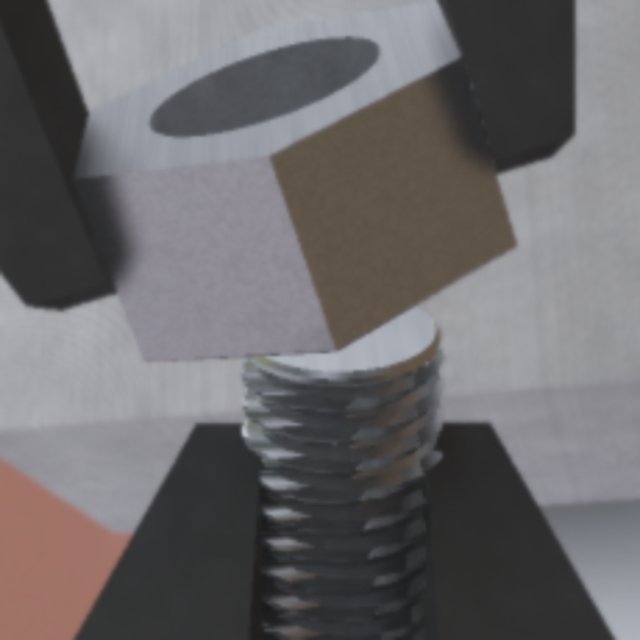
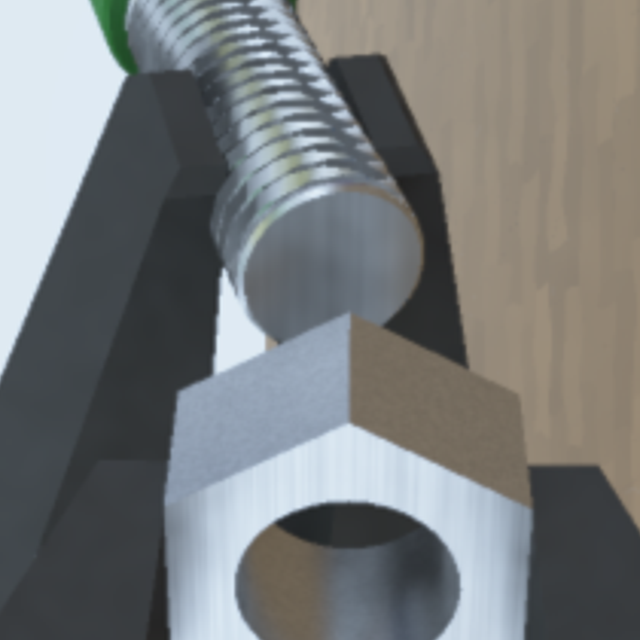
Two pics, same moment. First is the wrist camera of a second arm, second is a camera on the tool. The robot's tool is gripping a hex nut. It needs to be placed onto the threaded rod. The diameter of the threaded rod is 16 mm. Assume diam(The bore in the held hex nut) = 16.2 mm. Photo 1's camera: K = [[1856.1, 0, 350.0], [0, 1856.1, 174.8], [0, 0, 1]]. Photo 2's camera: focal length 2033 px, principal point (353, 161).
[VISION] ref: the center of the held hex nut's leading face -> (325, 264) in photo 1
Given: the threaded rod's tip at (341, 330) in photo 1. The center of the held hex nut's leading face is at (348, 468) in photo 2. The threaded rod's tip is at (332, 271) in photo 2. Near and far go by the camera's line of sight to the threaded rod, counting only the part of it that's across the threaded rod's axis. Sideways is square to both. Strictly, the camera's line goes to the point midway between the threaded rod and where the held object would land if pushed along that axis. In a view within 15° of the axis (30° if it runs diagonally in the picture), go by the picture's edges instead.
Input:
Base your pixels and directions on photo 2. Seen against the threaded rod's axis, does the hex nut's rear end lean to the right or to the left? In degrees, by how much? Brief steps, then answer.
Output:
Leading end at (348, 468)
10 mm back along its center line: (347, 555)
If it were straight, that would be at (386, 552)
The difference has a component of 35.9 px to the left
At about 13.74 px/mm, that's 35.9 / 13.74 = 2.6 mm
Its rear end leans asin(2.6 / 10) = 15° that way, so its leading end points to the right
Answer: left, 15°
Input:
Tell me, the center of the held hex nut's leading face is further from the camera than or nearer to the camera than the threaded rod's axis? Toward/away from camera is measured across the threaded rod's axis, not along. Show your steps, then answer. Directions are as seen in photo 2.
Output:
Photo 2: leading end at (348, 468), threaded rod at (332, 271)
Photo 1: leading end at (325, 264), threaded rod at (341, 330)
Let g be the gap along the axis, d the offset away from photo 2's camera, and s the offset to the right in photo 2
s ≈ -5.5 mm
In photo 2 it looks 14.1 mm out along the axis: 0.6 g + 0.8 d + 0.02 s = 14.1
In photo 1 it looks 4.5 mm out along the axis: 0.91 g - 0.38 d + 0.17 s = 4.5
Solving: g = 10.2 mm, d = 10.1 mm
Answer: further
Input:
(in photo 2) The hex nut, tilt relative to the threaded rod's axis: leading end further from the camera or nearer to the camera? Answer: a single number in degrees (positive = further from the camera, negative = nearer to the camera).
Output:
6
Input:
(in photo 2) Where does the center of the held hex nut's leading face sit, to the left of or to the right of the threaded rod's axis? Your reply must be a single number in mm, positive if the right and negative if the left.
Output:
-5.5
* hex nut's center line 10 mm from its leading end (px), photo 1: (281, 133)
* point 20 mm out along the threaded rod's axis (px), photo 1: (337, 80)
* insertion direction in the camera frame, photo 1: [0.01, 0.94, 0.34]
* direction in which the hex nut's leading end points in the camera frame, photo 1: [0.30, 0.90, 0.33]
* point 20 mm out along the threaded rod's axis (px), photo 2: (410, 424)
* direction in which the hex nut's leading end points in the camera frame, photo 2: [0.00, -0.50, 0.86]
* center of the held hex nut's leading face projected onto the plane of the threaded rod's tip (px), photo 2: (313, 390)
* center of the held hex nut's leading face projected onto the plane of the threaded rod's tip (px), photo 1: (328, 397)
